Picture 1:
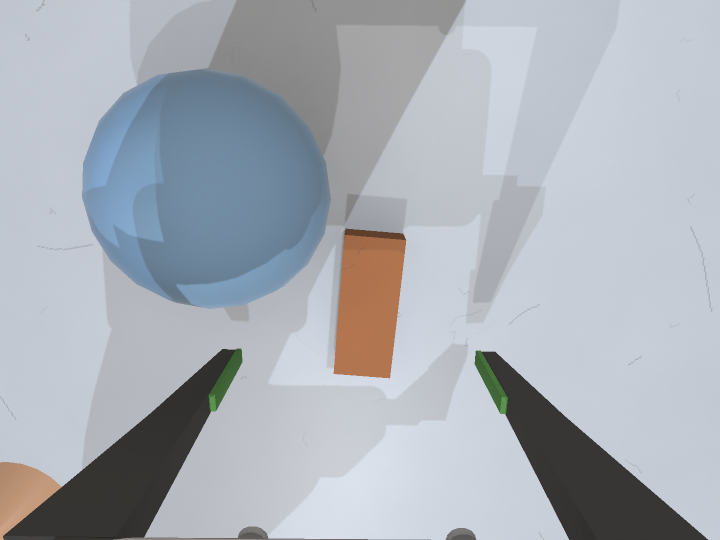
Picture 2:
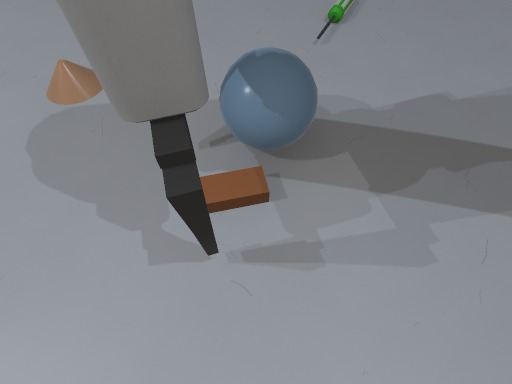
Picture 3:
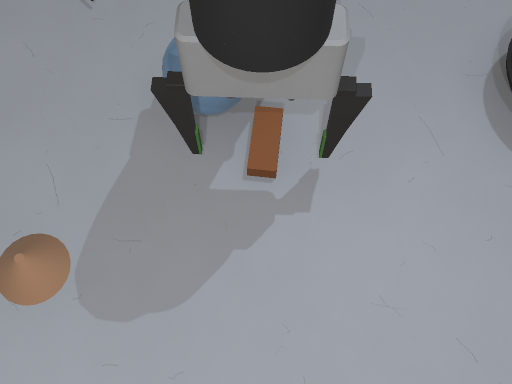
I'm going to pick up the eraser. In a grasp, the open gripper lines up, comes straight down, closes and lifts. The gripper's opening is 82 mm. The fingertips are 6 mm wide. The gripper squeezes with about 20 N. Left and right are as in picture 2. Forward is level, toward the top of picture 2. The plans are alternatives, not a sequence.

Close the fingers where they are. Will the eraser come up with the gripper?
No.

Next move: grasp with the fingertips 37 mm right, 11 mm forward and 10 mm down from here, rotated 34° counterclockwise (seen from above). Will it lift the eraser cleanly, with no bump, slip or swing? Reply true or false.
false

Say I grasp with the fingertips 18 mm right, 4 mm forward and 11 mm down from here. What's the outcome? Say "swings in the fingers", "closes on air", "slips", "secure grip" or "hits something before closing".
secure grip

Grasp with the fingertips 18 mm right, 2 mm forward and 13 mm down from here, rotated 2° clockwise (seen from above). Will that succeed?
Yes
